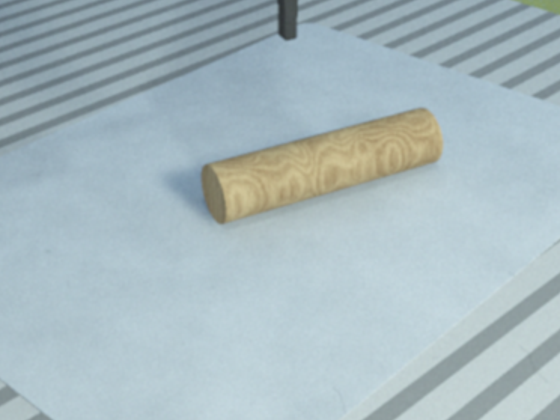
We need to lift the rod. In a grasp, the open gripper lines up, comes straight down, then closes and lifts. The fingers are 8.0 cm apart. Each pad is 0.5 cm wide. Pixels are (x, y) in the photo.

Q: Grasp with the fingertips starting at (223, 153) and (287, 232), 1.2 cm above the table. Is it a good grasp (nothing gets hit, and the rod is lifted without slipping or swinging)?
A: Yes.
